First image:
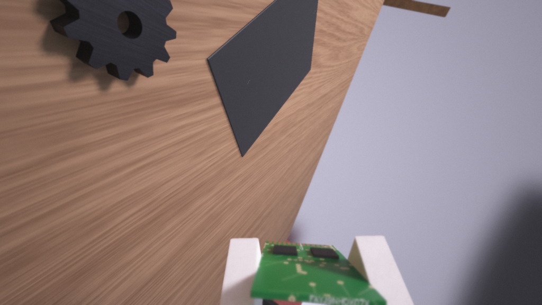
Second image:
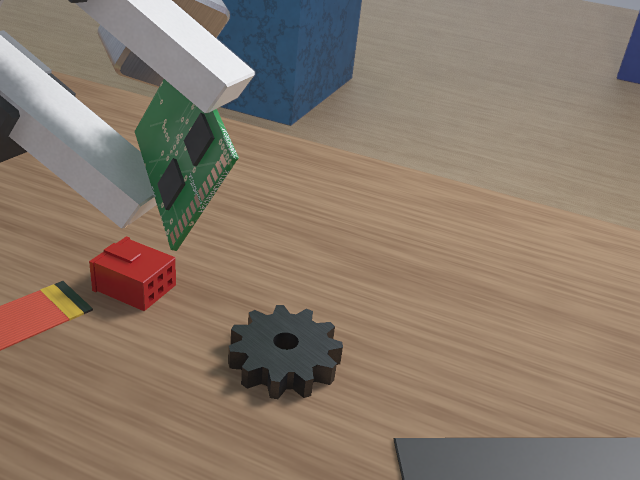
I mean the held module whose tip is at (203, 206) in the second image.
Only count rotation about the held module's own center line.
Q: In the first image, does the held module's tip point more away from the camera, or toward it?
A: Away
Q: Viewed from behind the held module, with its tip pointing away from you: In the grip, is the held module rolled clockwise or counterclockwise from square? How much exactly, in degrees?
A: 5 degrees clockwise
